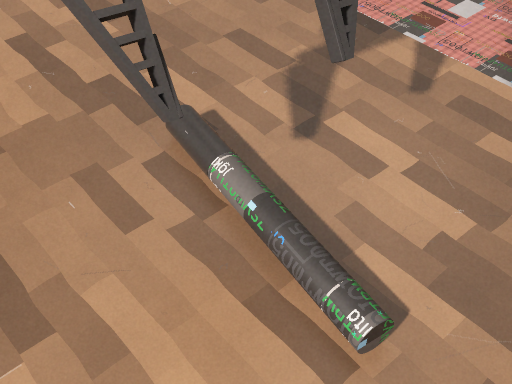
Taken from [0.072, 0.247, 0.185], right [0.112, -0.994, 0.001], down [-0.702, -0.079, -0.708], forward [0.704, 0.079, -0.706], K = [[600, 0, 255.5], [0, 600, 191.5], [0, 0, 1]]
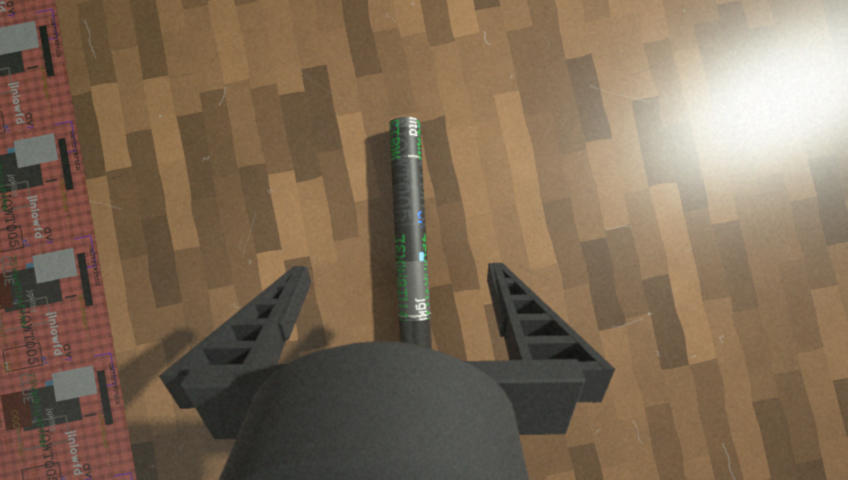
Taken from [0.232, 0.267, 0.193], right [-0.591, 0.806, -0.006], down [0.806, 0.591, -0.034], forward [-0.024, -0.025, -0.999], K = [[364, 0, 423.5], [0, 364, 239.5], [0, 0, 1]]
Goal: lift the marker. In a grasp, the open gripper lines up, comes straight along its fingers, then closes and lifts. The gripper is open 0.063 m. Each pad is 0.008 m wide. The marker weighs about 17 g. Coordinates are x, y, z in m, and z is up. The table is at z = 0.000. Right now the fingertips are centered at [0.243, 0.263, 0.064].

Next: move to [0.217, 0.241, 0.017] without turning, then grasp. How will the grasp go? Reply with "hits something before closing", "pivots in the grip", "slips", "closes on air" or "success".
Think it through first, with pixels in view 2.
Open fingertips: [337, 197] and [466, 195]
Their height above the table: 0.017 m
Way in: clear.
The fingers overlap it by 0.002 m from their tips.
They meet a corner or a slope.
That's too steep for friction to hold.
Answer: slips
